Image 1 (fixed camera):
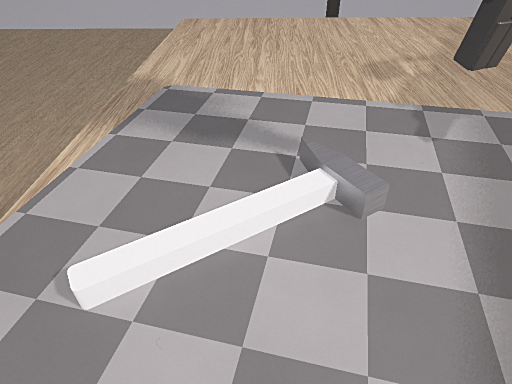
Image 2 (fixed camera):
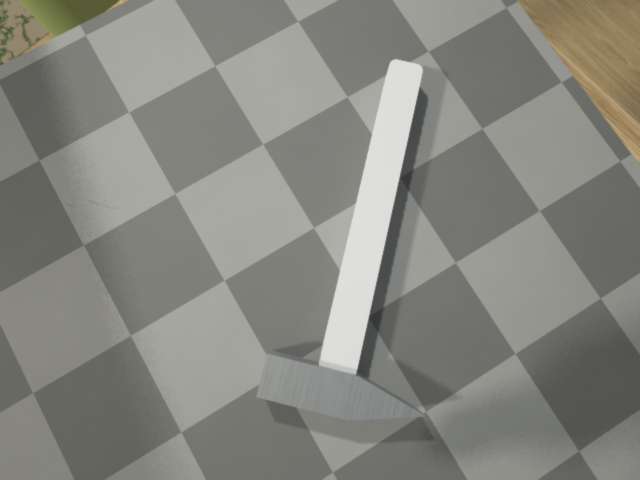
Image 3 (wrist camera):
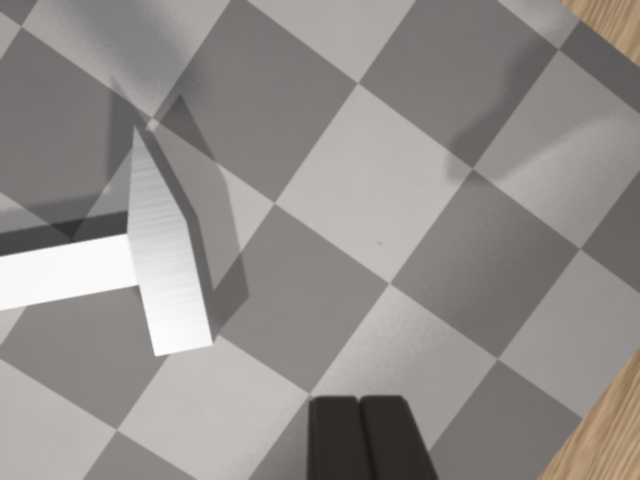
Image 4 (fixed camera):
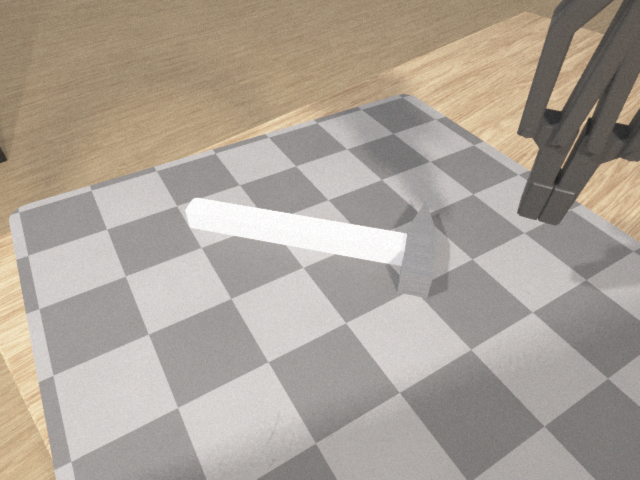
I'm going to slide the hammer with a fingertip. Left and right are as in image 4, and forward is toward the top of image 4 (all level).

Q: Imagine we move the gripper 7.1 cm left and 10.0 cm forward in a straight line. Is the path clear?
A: Yes
